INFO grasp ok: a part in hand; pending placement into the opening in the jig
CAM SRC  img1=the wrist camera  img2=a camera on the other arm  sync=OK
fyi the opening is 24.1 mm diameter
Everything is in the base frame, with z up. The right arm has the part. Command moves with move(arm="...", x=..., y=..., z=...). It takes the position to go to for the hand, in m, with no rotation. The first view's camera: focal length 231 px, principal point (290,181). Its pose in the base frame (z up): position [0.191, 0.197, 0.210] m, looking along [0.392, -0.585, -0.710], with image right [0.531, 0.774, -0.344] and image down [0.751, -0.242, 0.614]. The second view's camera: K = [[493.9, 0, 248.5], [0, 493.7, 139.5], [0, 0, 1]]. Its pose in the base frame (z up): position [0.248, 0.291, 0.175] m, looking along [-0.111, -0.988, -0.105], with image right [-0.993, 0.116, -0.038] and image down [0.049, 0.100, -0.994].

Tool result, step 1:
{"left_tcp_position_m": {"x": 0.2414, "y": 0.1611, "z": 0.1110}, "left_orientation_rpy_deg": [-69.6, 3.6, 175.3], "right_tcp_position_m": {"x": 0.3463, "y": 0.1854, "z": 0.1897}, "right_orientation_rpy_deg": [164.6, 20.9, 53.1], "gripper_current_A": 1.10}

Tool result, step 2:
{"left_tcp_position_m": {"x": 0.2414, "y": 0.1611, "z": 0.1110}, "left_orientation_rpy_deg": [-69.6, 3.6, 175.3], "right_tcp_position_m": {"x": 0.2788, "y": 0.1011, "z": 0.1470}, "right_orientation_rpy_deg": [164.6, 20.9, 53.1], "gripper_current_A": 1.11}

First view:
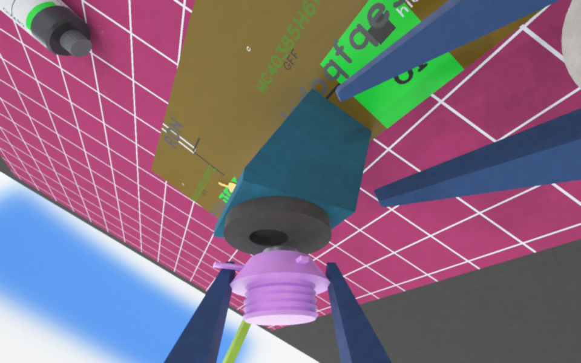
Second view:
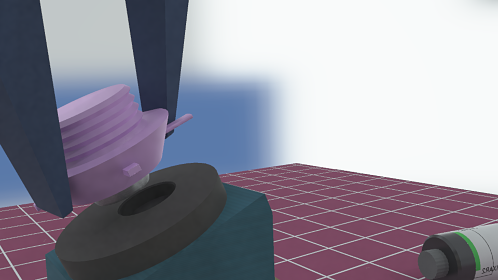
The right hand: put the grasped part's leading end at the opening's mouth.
move(arm="right", x=0.2707, y=0.0946, z=0.1418)

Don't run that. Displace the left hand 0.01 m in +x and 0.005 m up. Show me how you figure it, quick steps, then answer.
Now at {"x": 0.2414, "y": 0.1611, "z": 0.1110}
Move by {"x": 0.0100, "y": 0.0000, "z": 0.0050}
x: 0.2414 + 0.0100 = 0.2514
y: 0.1611 + 0.0000 = 0.1611
z: 0.1110 + 0.0050 = 0.1160
Answer: move(arm="left", x=0.2514, y=0.1611, z=0.1160)

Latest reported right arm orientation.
[164.6, 20.9, 53.1]
